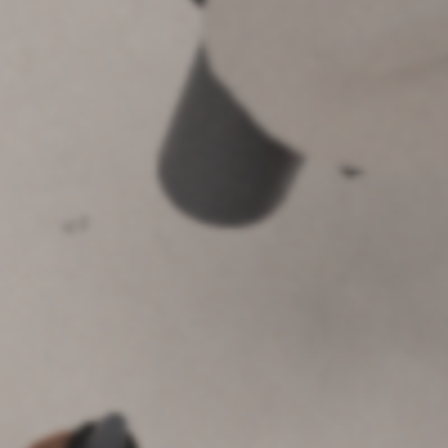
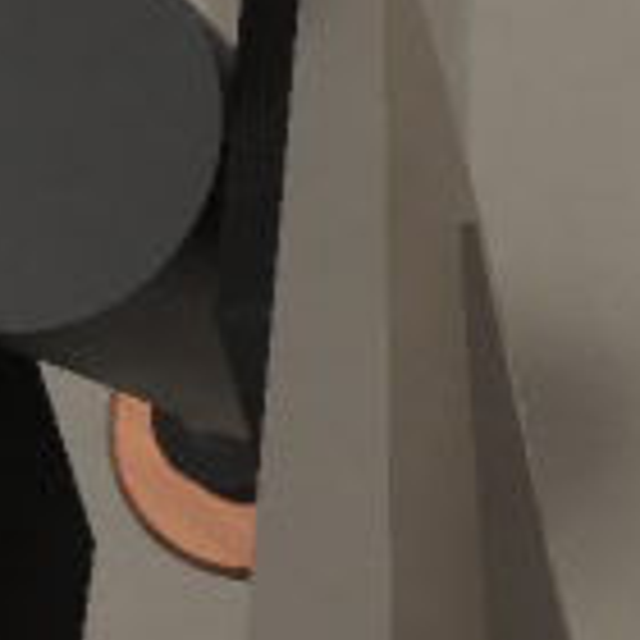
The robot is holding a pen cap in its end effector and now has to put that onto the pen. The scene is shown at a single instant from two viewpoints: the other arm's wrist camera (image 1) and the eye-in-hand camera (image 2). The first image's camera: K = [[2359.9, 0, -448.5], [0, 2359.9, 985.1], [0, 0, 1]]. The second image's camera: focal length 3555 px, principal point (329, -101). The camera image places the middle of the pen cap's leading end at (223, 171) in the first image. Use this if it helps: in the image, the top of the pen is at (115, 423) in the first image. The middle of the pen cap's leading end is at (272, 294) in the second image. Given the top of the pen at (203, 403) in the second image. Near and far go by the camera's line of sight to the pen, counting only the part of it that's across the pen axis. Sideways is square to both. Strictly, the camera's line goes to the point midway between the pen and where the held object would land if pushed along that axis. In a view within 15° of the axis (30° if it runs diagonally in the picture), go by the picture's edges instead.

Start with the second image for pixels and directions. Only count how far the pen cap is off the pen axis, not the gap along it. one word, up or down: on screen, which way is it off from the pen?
up
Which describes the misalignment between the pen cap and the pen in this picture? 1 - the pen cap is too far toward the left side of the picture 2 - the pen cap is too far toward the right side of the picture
2
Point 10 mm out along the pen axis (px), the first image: (139, 367)
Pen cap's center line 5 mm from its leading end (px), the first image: (239, 133)
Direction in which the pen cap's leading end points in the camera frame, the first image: [0.01, 0.28, 0.96]
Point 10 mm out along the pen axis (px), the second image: (162, 385)
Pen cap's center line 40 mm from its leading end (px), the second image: (45, 142)
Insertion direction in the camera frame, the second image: [0.15, 0.22, 0.97]
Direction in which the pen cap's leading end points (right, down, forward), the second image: [0.15, 0.22, 0.97]
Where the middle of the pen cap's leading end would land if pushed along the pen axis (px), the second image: (370, 359)
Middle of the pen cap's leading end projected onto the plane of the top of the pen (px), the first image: (145, 353)
